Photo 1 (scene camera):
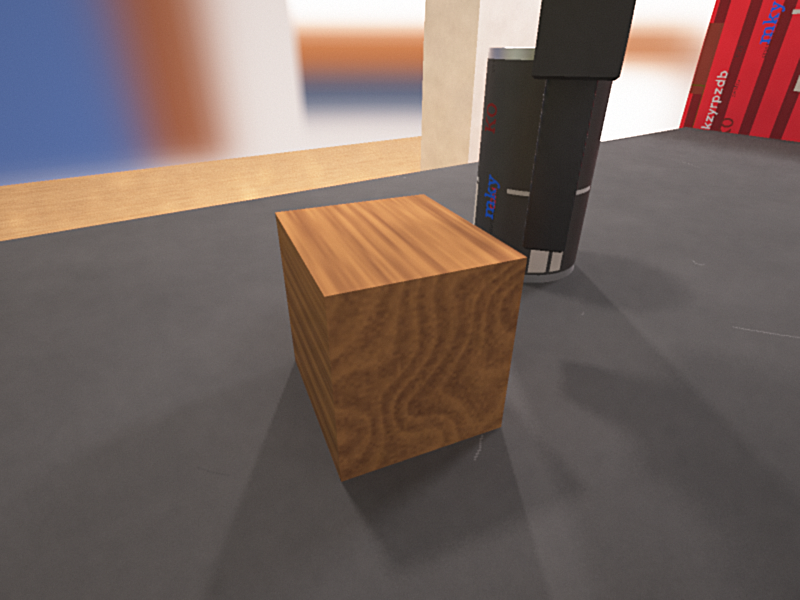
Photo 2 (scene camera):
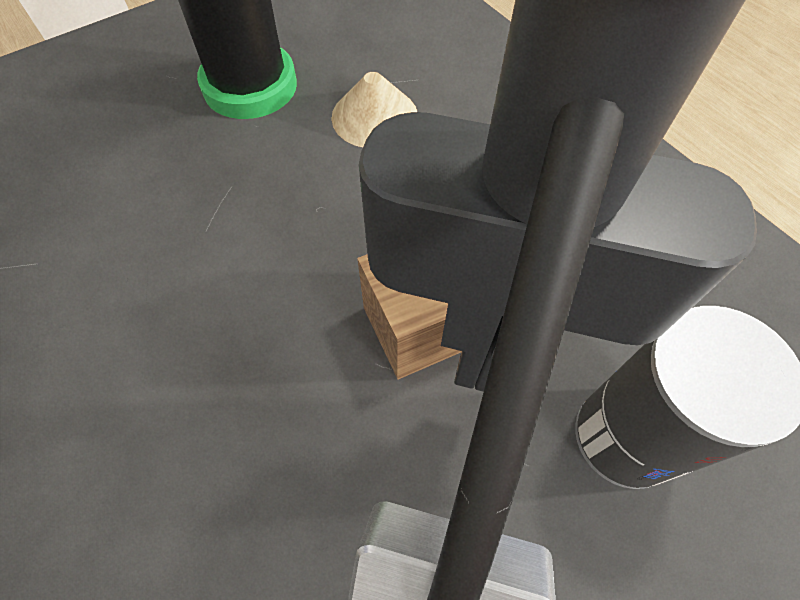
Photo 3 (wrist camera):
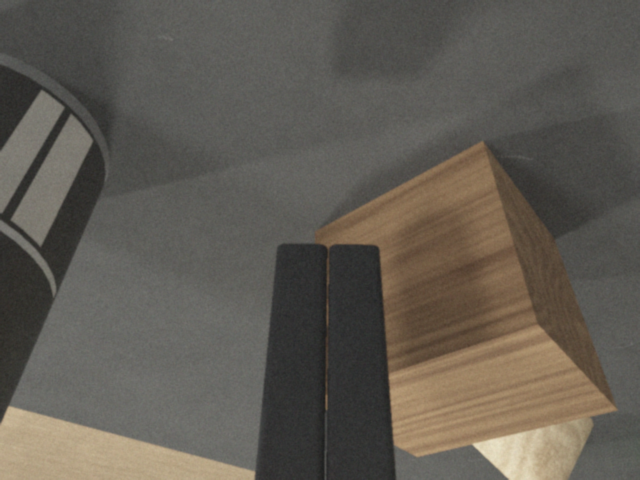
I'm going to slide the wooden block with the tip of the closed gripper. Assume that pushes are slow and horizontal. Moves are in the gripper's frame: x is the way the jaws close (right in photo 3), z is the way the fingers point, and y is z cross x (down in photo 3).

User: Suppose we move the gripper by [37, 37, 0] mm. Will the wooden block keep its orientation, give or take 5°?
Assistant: No

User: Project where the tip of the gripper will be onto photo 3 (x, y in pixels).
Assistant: [452, 340]

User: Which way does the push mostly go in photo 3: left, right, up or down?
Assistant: right

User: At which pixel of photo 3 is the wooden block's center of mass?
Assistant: [447, 309]

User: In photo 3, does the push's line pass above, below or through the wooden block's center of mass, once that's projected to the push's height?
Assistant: Above it
